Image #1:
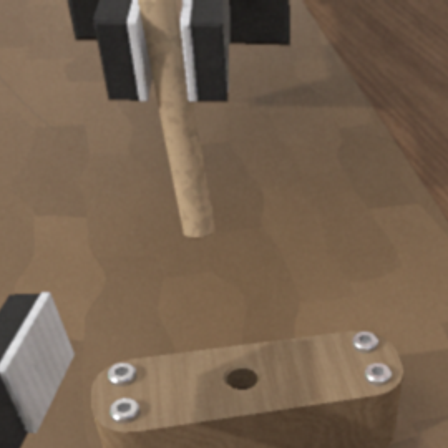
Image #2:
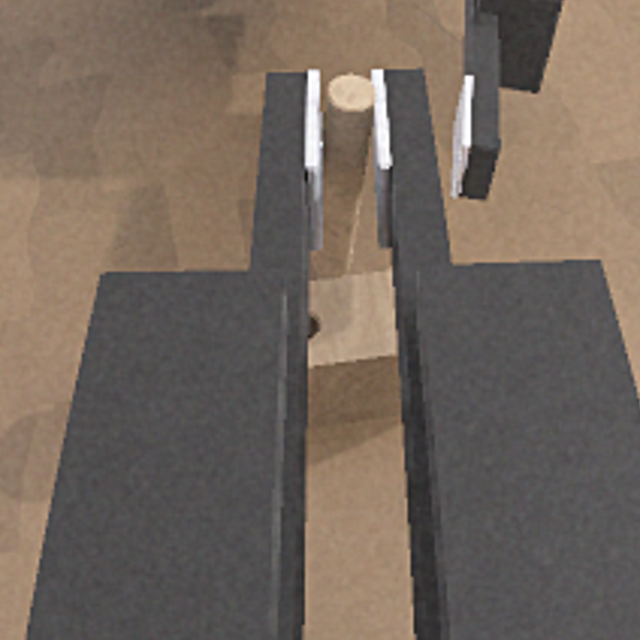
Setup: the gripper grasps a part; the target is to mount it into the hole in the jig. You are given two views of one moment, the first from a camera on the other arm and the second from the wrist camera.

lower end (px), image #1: (199, 232)
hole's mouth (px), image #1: (242, 376)
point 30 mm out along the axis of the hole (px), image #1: (231, 237)
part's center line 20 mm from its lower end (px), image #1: (176, 107)
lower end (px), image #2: (331, 262)
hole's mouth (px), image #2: (300, 325)
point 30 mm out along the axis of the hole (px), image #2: (288, 183)
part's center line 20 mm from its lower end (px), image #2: (341, 175)
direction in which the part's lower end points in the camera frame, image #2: [-0.05, 0.55, 0.83]
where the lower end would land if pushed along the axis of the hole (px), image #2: (336, 373)
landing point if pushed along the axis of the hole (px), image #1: (211, 341)

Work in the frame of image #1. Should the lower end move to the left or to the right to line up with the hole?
right

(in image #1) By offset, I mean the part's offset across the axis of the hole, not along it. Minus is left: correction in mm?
5 mm

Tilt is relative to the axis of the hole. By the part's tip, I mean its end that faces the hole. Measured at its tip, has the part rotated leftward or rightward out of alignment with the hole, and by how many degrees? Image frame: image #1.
Rightward, 4.4°

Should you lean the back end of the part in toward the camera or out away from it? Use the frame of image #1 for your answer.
toward

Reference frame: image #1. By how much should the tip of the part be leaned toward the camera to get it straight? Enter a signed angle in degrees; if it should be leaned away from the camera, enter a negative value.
-14.2°

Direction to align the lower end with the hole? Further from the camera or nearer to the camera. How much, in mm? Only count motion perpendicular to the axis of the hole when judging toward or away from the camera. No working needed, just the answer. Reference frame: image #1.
10 mm nearer

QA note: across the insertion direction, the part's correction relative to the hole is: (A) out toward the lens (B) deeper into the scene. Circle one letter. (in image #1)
A

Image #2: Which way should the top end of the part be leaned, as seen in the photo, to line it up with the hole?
Left

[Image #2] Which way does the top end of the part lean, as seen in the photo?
Right

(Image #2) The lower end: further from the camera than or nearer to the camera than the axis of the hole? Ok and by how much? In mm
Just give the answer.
10 mm nearer

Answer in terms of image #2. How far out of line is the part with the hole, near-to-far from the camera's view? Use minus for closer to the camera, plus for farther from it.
-10 mm
